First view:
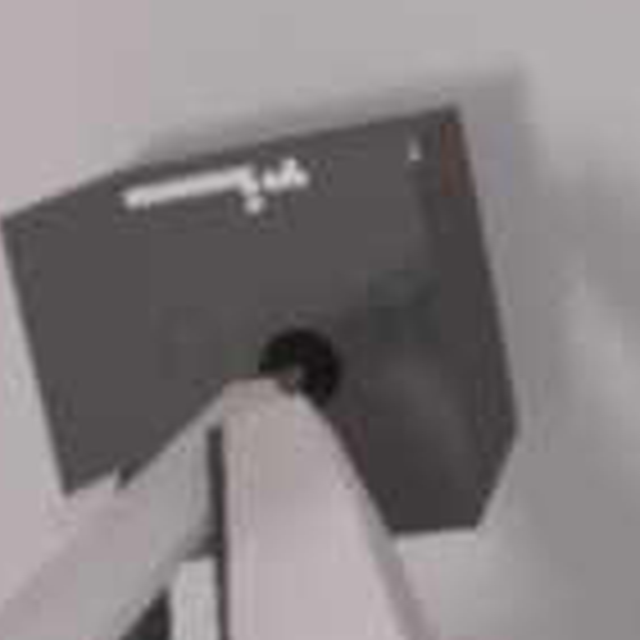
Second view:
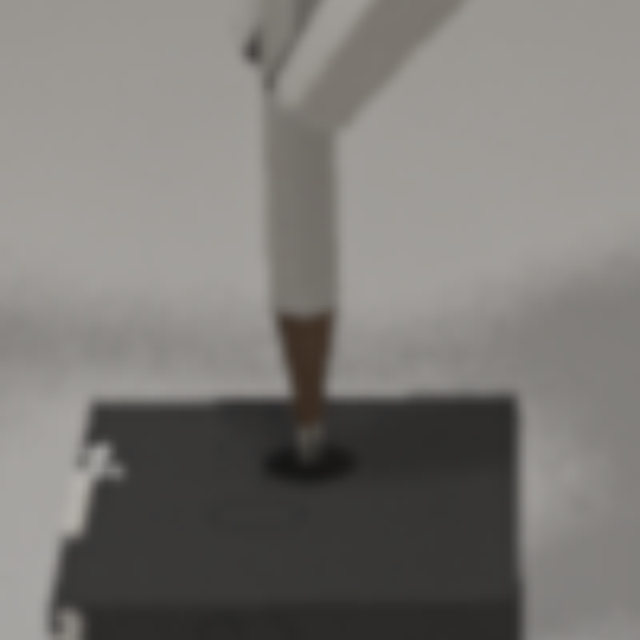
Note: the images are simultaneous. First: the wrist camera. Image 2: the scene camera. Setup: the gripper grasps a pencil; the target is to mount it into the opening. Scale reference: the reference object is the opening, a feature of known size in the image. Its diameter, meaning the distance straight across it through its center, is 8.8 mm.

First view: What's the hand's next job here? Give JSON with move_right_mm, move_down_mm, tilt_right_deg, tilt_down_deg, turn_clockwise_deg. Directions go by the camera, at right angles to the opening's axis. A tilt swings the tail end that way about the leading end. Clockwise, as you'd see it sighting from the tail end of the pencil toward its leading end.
{"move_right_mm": 0.2, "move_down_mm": -0.1, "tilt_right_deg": 0, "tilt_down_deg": 0, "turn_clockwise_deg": 0}
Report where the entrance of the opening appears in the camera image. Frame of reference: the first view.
[300, 370]
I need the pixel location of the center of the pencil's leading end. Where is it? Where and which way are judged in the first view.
[297, 371]
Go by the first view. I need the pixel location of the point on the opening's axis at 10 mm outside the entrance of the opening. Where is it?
[276, 395]
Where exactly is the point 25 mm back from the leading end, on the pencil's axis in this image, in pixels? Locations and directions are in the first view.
[232, 442]
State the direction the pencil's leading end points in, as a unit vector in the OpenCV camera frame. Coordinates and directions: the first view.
[0.35, -0.30, 0.89]
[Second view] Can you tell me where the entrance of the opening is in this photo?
[309, 463]
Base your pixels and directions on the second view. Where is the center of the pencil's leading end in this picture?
[310, 463]
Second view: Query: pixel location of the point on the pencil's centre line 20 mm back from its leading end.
[303, 255]
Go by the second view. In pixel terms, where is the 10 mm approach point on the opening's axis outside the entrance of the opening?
[305, 360]
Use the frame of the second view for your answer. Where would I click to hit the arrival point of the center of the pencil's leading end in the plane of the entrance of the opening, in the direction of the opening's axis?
[310, 464]
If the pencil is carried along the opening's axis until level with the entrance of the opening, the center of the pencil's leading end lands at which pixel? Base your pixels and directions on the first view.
[298, 371]
